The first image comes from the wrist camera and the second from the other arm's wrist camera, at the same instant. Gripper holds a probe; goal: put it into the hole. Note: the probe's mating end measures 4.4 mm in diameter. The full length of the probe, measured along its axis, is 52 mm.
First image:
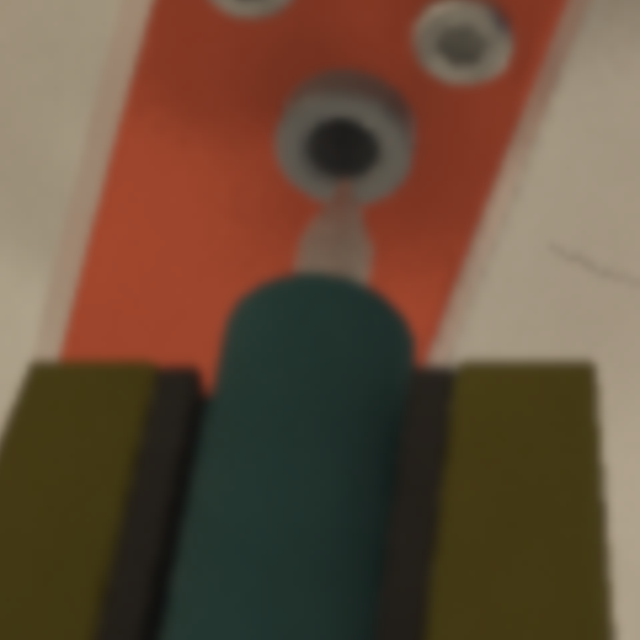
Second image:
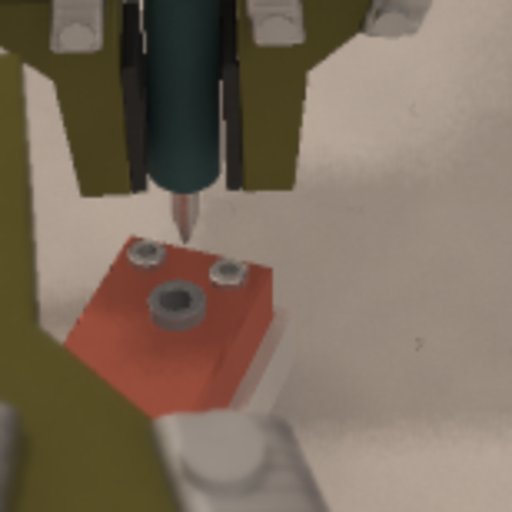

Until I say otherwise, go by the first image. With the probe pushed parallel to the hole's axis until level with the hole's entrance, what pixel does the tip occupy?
(363, 110)
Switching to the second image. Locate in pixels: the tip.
(185, 243)
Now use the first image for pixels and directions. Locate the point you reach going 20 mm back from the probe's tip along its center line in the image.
(310, 406)
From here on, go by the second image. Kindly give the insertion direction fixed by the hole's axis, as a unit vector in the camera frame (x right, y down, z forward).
[0.05, 0.81, 0.59]
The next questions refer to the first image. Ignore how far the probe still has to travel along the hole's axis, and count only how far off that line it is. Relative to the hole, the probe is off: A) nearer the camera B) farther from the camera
A
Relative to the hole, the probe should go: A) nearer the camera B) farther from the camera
B
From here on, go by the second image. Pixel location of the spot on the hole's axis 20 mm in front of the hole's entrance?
(170, 198)
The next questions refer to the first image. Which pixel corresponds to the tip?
(345, 184)
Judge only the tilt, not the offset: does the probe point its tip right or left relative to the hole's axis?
Left
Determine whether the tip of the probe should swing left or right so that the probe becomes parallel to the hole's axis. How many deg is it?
3° right
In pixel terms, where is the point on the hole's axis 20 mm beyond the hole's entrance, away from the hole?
(294, 346)
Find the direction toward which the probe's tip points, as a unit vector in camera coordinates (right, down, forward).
[-0.03, -0.67, 0.74]
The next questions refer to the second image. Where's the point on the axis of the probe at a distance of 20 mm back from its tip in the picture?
(184, 144)
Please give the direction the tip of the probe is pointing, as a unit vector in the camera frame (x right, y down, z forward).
[0.02, 0.78, 0.62]
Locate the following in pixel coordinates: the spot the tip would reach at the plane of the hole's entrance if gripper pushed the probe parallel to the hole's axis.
(187, 283)
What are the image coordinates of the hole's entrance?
(176, 297)
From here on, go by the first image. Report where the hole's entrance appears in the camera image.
(341, 152)
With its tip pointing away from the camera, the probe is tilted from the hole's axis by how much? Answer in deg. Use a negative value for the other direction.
-2
